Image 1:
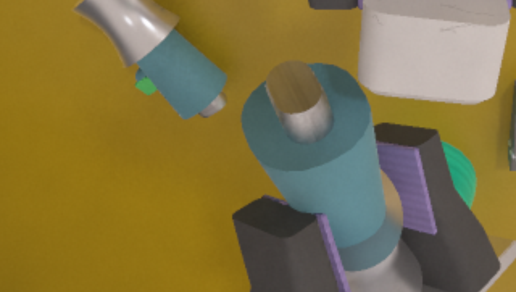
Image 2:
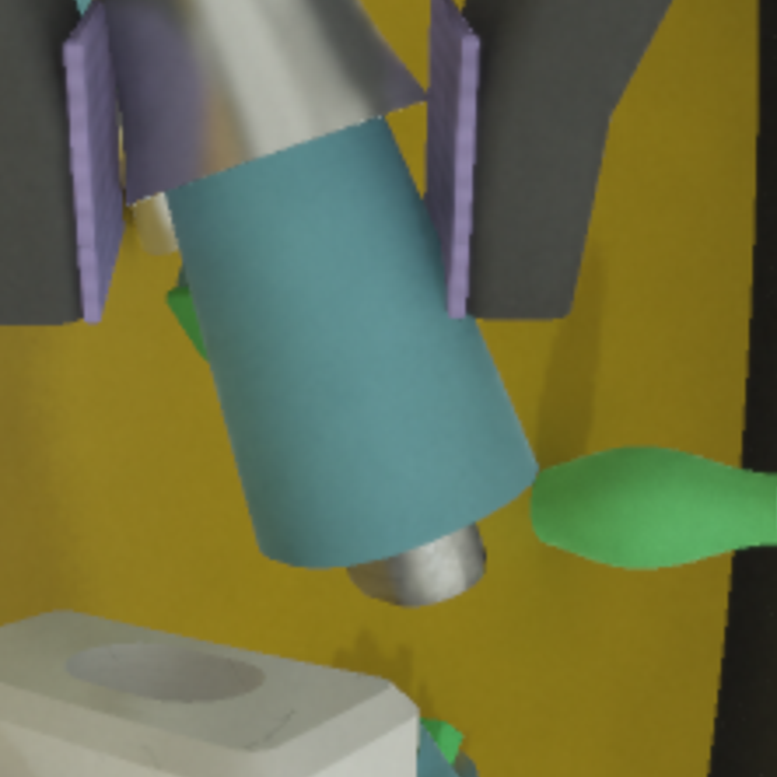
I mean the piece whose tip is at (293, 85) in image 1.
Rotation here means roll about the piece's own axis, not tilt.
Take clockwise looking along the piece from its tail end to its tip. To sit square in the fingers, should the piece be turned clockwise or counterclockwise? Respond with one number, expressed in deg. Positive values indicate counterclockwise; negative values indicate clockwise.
-26
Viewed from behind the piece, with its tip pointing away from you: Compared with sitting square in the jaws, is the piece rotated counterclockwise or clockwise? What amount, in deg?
counterclockwise, 26 deg
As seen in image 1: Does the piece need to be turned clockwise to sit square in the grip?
no
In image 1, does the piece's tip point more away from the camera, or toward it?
toward
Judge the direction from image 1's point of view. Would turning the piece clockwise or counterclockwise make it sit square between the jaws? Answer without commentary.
counterclockwise
